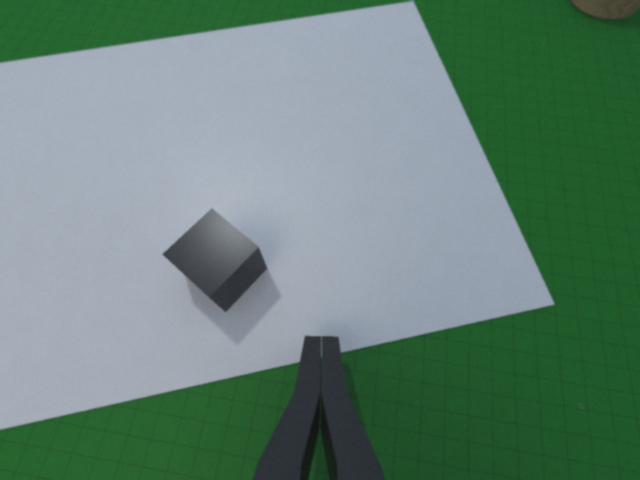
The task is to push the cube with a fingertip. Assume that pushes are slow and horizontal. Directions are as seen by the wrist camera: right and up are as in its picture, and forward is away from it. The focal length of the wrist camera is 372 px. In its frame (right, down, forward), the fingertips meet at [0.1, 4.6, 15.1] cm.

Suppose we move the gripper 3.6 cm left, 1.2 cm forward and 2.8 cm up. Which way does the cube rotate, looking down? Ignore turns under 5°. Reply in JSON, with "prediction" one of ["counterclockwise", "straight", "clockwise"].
{"prediction": "straight"}

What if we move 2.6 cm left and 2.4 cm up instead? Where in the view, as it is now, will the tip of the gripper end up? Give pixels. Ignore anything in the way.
[257, 293]

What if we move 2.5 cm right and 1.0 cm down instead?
[383, 376]
